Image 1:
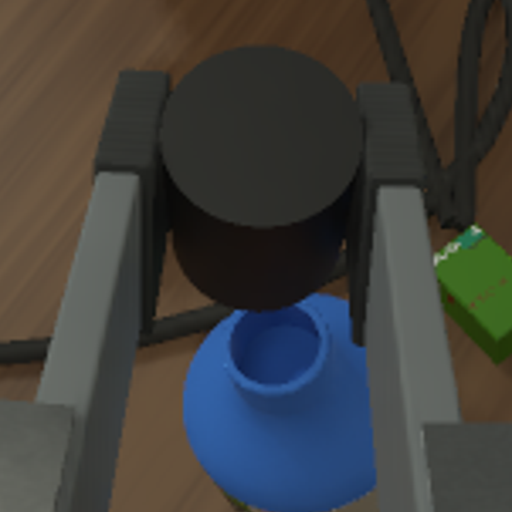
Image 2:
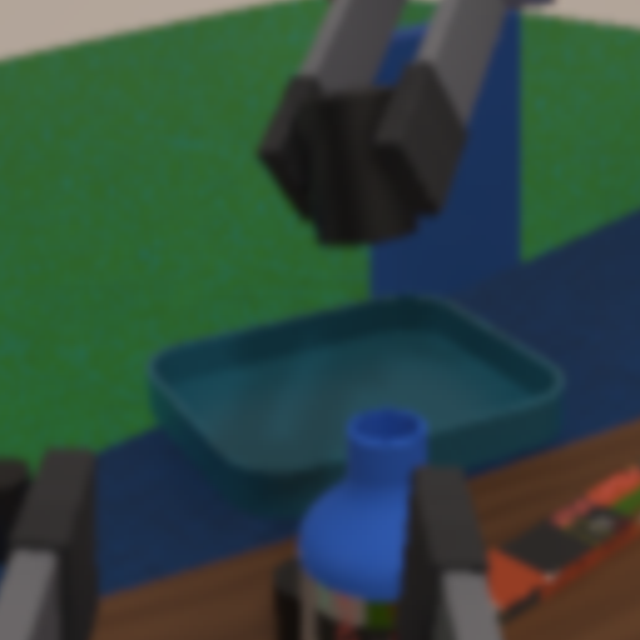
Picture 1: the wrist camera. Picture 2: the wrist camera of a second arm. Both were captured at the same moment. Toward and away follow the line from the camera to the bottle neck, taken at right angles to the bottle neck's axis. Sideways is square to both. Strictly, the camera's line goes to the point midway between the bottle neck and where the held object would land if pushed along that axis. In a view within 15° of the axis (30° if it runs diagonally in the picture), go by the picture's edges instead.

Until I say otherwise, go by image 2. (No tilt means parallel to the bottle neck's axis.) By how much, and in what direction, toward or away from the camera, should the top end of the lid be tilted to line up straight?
9° toward the camera
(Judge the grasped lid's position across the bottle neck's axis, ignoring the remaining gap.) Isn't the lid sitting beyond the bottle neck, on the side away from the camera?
Yes
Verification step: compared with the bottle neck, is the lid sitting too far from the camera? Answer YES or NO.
YES
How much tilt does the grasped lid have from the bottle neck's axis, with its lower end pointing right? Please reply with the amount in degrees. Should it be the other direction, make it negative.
7
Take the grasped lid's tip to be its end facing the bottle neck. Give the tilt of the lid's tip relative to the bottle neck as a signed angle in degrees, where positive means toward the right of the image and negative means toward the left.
+7°
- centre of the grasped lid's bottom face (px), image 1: (257, 232)
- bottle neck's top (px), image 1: (274, 343)
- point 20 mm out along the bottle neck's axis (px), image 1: (254, 294)
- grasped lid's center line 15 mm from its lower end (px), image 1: (259, 186)
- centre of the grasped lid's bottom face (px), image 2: (367, 235)
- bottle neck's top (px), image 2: (386, 425)
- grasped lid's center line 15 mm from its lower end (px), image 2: (357, 163)
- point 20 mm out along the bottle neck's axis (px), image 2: (384, 340)
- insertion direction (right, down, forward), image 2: [0.04, 0.94, 0.35]
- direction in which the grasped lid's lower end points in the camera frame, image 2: [0.15, 0.97, 0.20]
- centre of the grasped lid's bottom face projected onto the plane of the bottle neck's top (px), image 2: (372, 420)
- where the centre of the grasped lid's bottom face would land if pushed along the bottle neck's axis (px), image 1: (299, 349)
